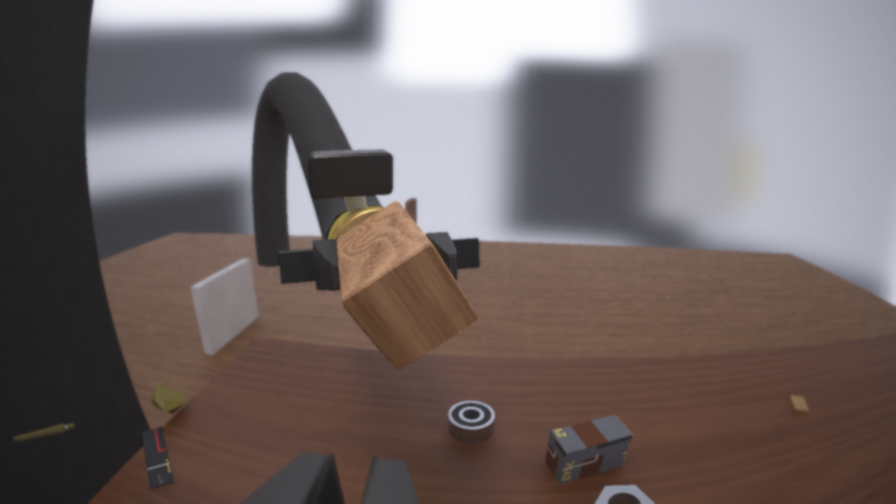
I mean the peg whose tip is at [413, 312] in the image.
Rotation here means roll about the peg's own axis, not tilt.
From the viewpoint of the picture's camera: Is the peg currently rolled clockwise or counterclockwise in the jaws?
Counterclockwise
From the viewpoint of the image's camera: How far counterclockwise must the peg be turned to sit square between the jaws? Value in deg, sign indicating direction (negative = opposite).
-31
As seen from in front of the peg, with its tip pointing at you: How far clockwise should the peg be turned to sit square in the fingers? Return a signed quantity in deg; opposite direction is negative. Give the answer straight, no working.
31
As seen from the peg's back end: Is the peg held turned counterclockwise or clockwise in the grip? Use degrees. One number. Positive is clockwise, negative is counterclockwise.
31
